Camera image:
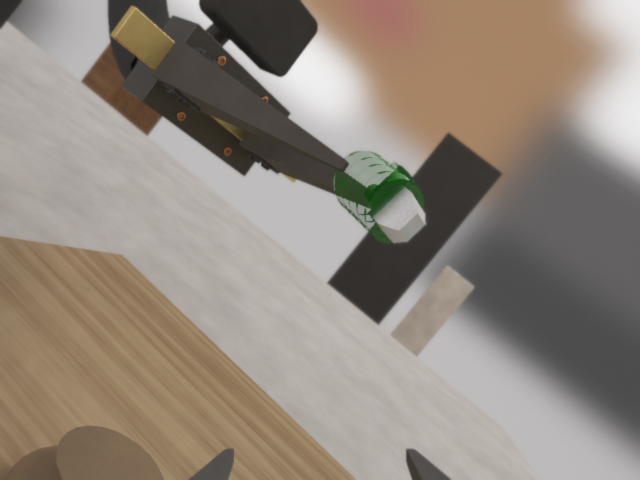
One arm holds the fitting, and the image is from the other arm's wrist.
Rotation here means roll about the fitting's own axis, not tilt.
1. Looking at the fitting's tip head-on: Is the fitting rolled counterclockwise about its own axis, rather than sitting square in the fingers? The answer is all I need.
No
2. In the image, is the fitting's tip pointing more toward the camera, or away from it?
Toward
